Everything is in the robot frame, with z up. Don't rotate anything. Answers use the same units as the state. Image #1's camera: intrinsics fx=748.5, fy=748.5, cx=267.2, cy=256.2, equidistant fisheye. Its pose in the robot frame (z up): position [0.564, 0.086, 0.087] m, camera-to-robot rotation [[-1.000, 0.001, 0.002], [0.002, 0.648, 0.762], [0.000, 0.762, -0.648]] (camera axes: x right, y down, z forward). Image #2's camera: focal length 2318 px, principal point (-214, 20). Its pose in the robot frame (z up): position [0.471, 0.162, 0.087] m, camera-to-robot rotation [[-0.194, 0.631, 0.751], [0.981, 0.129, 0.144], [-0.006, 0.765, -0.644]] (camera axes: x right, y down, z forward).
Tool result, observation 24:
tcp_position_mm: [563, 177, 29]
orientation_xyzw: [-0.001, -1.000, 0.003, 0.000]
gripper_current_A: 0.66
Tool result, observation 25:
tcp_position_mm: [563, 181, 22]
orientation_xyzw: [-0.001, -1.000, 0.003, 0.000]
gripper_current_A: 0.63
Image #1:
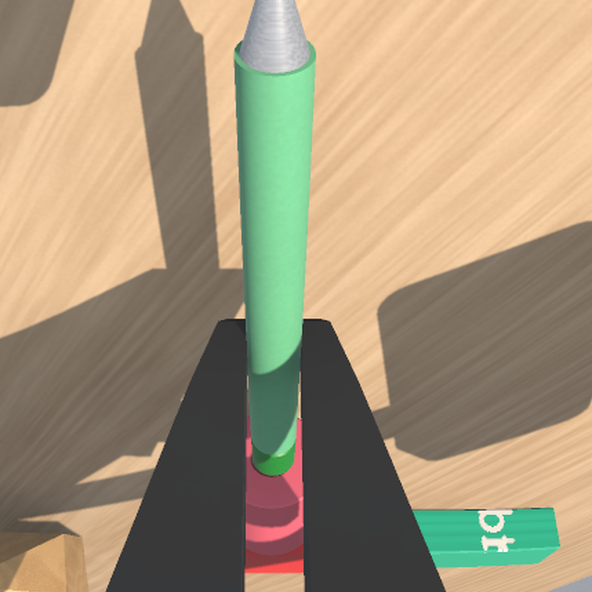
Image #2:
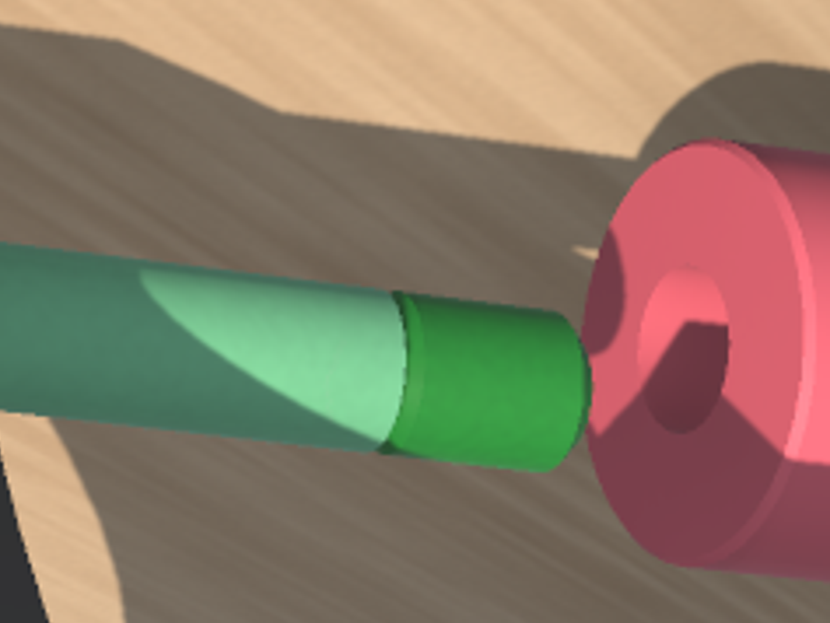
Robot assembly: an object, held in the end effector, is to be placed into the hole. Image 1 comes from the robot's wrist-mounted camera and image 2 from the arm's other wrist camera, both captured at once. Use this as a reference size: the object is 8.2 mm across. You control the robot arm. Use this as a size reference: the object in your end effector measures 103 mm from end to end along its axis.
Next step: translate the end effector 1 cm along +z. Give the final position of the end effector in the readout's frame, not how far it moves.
[563, 181, 32]

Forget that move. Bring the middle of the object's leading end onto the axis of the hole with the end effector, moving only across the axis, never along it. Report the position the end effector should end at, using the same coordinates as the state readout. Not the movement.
[563, 181, 18]
